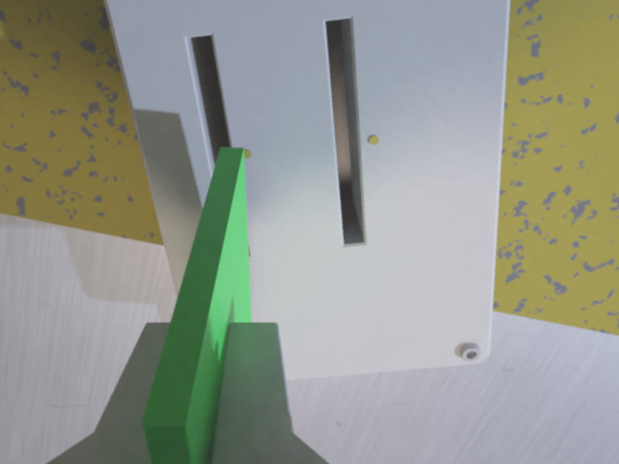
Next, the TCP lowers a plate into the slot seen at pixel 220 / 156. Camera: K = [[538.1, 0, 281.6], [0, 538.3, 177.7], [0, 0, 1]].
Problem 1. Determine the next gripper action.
Tilt the plate's rear end 7.6° closer to the camera, pivoting on its leading end. Twist it 6.8° counterclockwise, as seen from its rear end. Move the plate 7.5 mm left and 16.9 mm closer to the camera. Then guide it straight in.
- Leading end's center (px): (238, 249)
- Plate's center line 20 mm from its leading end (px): (226, 320)
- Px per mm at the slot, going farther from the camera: 4.4
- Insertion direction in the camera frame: [0.00, -0.42, 0.91]
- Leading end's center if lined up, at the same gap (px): (216, 171)
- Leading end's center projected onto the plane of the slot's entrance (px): (240, 231)
